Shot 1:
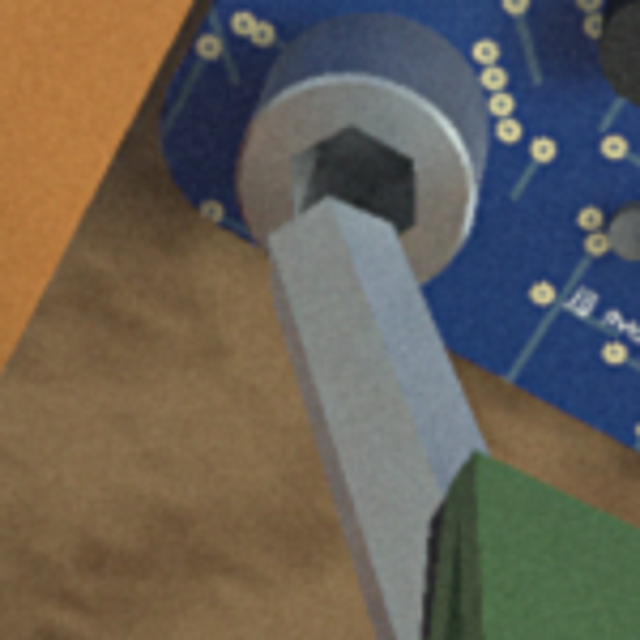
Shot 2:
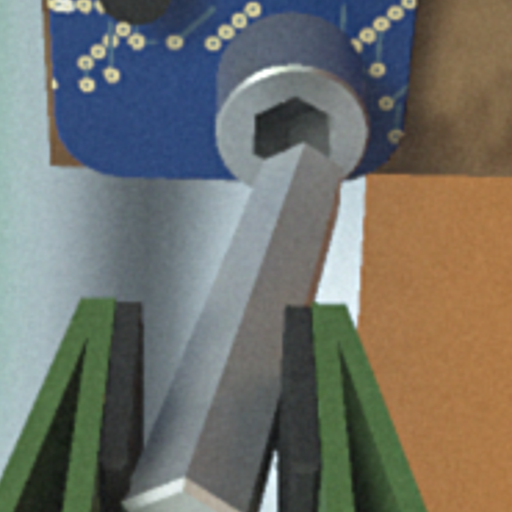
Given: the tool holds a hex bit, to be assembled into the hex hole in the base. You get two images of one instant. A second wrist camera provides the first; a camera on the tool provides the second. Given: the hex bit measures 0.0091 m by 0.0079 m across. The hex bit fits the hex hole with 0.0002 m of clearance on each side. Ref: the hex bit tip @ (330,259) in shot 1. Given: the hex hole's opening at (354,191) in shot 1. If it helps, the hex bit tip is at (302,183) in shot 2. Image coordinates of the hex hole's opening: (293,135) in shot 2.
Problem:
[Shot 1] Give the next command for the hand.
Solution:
Swing the hex bit's tail end 15 degrees left and 6 degrees away from the camera, pivoting on its tip. Shift the hex bit 1 mm toward the camera. Then push it straight in.
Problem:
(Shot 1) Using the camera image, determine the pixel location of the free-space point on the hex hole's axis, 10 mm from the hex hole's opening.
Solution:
(334,256)
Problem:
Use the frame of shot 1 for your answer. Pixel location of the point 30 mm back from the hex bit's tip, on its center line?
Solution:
(413,487)
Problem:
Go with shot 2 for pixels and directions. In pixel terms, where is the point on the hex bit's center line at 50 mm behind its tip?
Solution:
(227,406)
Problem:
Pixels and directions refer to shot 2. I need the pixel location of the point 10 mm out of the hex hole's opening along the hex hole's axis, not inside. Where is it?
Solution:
(295,188)
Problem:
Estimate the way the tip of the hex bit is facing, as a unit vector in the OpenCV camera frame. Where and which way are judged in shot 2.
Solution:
[0.15, -0.42, 0.89]
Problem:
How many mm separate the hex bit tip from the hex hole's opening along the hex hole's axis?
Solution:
9 mm
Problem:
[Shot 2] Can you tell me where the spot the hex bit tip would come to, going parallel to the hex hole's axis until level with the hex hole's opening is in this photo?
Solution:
(299,135)
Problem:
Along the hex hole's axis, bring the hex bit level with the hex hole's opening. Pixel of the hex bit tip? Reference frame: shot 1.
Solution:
(349,200)
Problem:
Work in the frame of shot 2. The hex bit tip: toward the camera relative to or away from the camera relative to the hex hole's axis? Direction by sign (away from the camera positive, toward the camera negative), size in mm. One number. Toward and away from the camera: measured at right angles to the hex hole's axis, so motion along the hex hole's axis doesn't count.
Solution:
0
